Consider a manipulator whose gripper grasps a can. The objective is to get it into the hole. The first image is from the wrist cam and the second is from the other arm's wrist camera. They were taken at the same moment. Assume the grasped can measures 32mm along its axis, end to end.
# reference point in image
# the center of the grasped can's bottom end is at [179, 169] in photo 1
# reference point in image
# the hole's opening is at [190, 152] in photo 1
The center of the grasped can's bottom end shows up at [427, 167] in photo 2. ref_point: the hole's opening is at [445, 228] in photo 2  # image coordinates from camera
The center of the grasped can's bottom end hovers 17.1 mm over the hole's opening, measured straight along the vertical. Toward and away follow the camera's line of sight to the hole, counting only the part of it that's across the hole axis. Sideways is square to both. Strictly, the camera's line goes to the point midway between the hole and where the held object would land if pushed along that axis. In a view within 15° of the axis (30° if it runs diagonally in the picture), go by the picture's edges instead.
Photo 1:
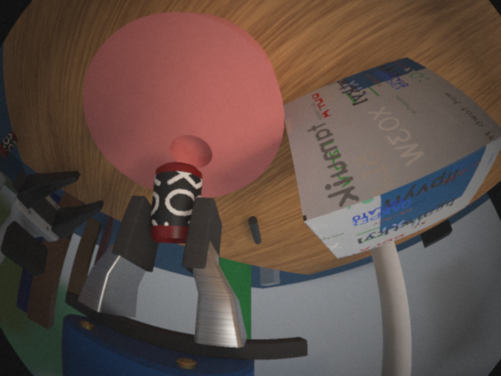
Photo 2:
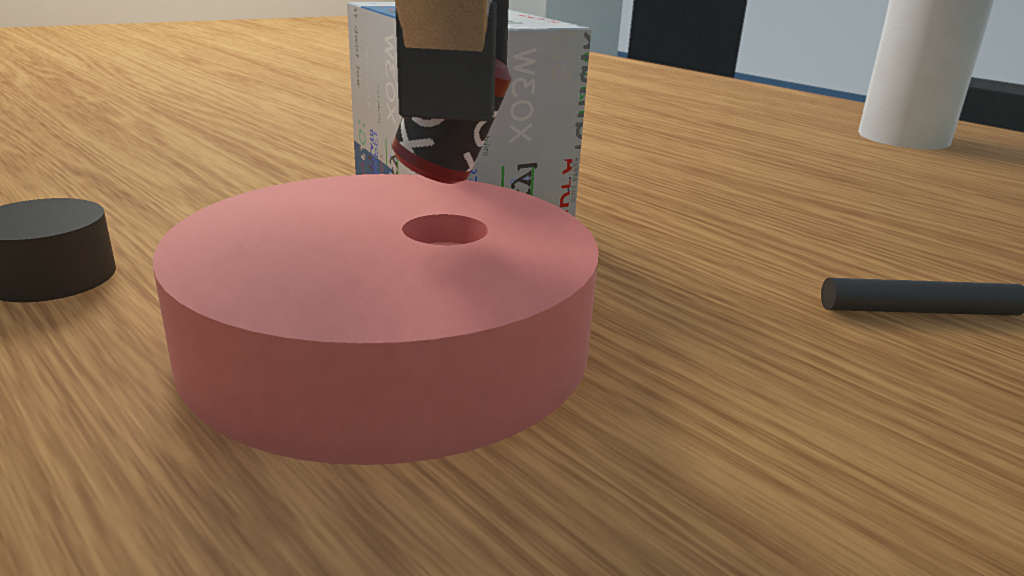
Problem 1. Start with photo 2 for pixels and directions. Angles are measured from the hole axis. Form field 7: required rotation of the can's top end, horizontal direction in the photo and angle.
Left, 22.1°
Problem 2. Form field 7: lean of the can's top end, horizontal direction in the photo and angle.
Right, 22.1°
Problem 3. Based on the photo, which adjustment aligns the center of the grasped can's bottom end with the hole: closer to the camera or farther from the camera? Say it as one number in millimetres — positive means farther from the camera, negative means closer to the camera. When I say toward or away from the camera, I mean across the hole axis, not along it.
-0.8
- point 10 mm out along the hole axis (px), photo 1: [186, 166]
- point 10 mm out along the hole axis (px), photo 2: [445, 194]
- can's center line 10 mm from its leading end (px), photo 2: [441, 133]
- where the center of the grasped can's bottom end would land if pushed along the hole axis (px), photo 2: [428, 227]
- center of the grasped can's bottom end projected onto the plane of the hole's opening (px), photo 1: [188, 145]
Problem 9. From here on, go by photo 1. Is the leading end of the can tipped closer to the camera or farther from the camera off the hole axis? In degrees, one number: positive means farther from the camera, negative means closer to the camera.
-17.9
